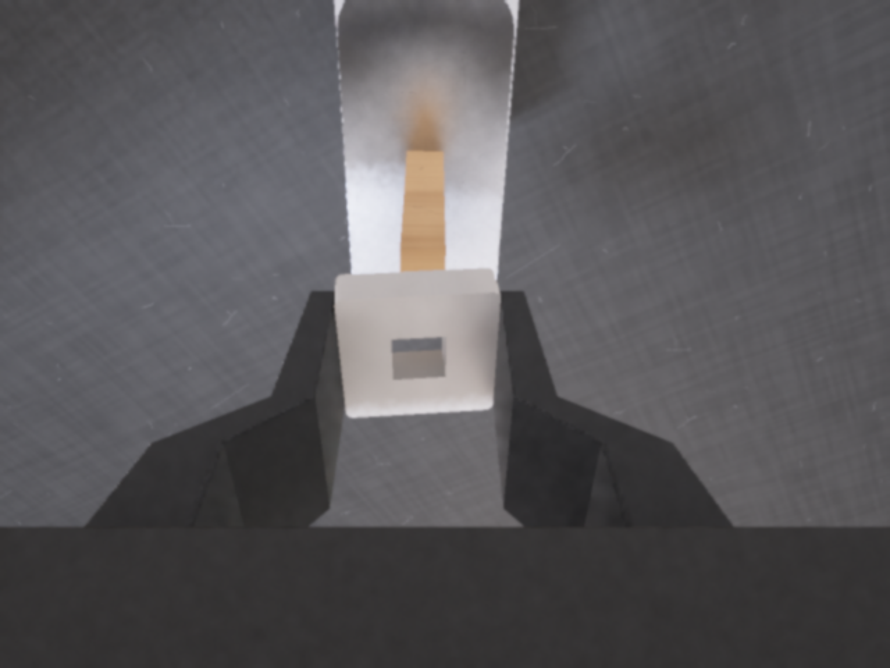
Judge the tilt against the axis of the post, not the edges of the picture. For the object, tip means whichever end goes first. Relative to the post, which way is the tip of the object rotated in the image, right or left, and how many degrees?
Left, 5 degrees
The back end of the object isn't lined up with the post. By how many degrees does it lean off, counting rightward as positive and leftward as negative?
+5°
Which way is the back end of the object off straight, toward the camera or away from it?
Away from the camera, by 2°.
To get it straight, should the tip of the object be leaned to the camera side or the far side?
Lean it 2° to the far side.
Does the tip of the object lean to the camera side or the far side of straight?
It leans to the camera side, by 2°.
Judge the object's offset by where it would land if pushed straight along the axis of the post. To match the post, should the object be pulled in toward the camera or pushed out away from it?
Pulled in
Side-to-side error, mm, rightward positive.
-0.9 mm
